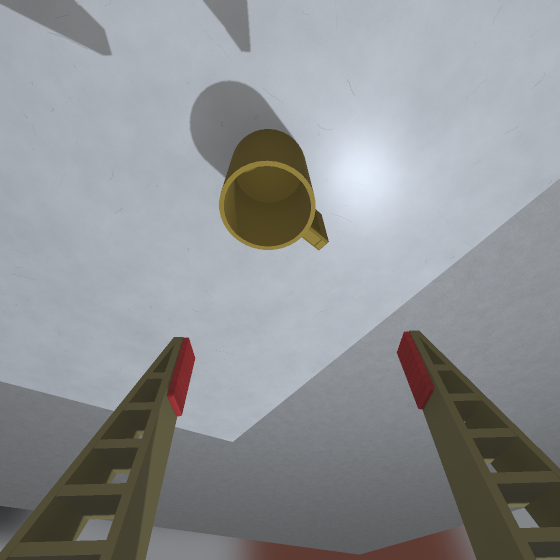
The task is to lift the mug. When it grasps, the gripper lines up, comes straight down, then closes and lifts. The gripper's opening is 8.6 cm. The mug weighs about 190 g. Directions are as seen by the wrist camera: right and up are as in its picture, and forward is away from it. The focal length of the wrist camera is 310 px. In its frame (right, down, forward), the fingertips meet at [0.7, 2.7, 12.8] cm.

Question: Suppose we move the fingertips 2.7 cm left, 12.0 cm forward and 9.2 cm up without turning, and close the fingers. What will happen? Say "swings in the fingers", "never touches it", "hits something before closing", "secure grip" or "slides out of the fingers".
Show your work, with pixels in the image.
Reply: Open fingertips: [201, 200] and [308, 197]
Their height above the table: 6.3 cm
Way in: a finger hits the mug at [314, 202].
Answer: hits something before closing
